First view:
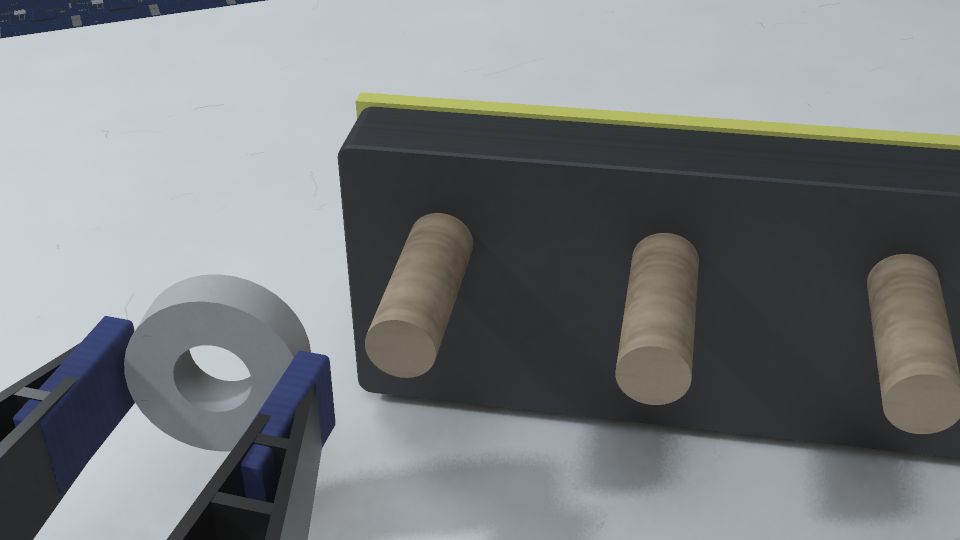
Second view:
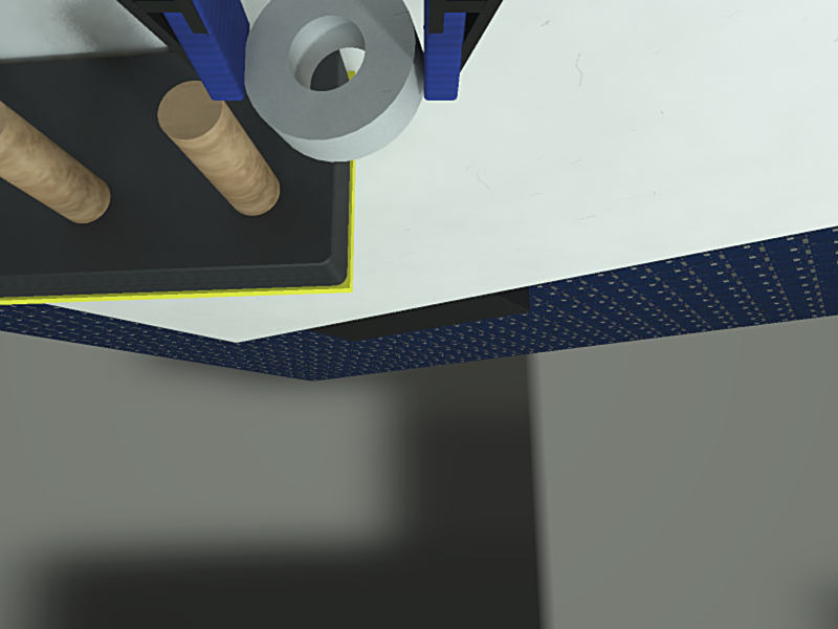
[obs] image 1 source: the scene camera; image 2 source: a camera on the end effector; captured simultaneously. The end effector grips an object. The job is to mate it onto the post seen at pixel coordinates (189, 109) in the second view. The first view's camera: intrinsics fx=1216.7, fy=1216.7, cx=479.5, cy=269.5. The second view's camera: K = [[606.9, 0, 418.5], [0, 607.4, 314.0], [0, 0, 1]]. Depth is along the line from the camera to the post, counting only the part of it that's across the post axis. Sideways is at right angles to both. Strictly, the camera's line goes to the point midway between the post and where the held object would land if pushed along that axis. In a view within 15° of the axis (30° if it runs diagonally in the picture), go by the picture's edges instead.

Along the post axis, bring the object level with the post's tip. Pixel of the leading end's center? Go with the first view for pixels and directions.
[233, 337]
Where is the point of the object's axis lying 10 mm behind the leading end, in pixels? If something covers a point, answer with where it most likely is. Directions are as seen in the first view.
[214, 375]
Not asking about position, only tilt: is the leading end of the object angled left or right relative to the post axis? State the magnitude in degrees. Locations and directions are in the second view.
right, 9°
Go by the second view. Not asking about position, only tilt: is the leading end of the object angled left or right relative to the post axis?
right
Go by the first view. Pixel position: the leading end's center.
[226, 349]
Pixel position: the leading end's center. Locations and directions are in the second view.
[345, 82]
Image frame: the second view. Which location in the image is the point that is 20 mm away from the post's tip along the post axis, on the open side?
[142, 50]
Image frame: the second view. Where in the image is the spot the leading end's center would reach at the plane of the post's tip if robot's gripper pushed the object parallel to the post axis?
[348, 93]
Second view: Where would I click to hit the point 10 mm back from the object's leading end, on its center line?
[328, 57]
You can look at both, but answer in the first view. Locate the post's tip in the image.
[400, 349]
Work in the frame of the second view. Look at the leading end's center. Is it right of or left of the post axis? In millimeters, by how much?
right, 32.7 mm
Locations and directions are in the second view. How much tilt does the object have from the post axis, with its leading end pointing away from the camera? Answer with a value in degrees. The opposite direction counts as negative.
3
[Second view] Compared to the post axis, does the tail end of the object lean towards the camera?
yes
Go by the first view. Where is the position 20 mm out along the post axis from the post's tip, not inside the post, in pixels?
[375, 413]
